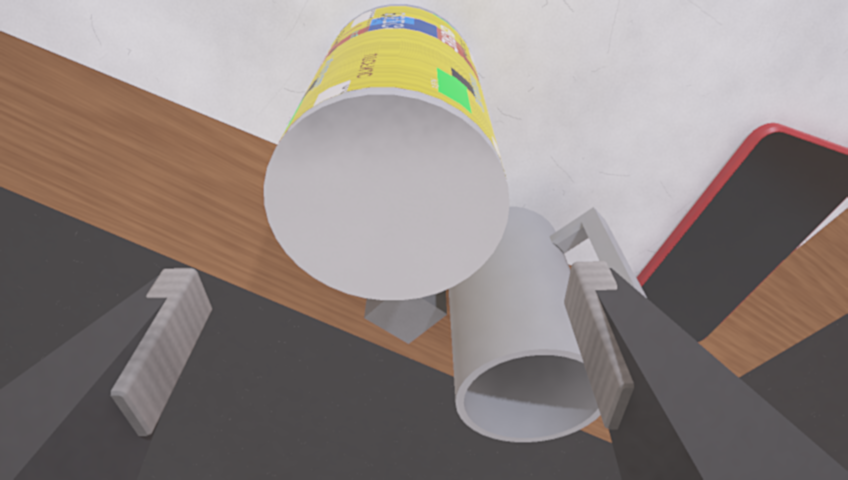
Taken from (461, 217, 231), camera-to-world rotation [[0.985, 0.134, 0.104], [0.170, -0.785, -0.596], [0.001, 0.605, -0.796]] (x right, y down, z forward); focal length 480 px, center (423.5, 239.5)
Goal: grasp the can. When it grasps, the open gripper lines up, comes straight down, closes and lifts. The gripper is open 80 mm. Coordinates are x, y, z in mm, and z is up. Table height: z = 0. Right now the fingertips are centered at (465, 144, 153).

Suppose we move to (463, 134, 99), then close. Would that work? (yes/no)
yes
